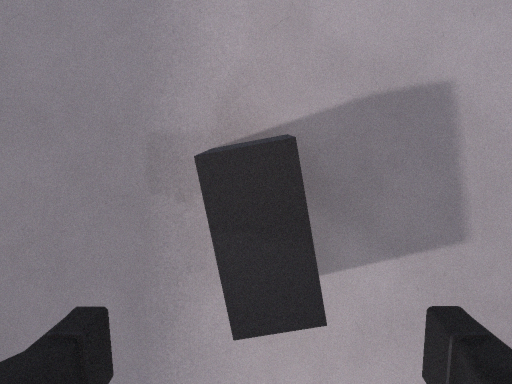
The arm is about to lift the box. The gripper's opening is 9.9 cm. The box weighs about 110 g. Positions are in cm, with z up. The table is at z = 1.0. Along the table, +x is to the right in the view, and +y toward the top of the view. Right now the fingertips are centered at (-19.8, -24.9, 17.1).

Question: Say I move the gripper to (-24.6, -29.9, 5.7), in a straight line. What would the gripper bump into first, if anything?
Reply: The box

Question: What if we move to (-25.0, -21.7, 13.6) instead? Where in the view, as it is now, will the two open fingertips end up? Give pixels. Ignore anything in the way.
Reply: (13, 217) and (259, 215)

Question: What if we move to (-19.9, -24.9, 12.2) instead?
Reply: (153, 280) and (375, 279)

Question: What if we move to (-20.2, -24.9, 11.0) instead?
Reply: (155, 269) and (362, 269)
